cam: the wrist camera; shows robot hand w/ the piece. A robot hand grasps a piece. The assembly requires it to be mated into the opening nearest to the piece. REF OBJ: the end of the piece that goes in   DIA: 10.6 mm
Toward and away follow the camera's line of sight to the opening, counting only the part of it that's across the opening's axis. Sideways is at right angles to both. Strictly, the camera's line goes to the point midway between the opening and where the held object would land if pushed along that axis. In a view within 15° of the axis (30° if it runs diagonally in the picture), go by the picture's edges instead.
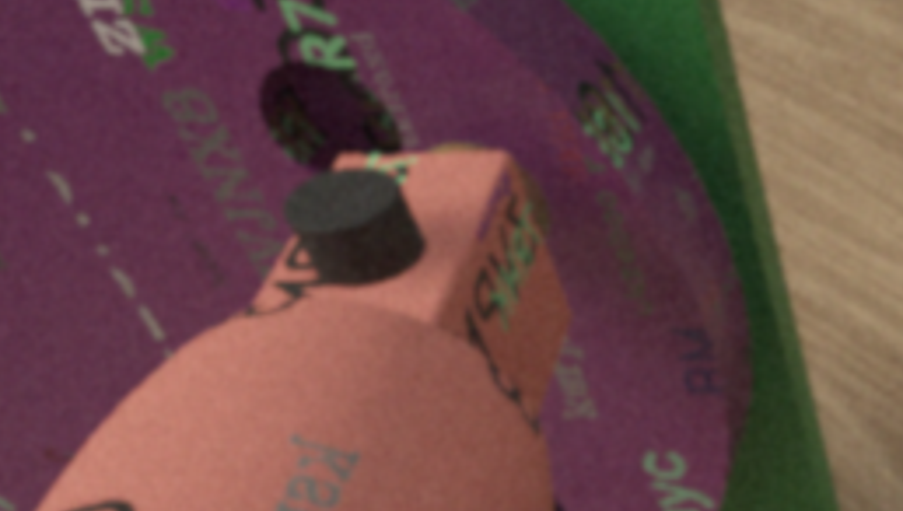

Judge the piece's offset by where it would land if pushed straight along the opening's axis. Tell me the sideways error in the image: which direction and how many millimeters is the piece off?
Right, 11 mm
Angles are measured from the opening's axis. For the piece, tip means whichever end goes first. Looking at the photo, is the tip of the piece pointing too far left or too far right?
It's pointing too far left.
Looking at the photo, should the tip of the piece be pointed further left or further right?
It should be pointed further right.
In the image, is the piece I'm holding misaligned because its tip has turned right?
No
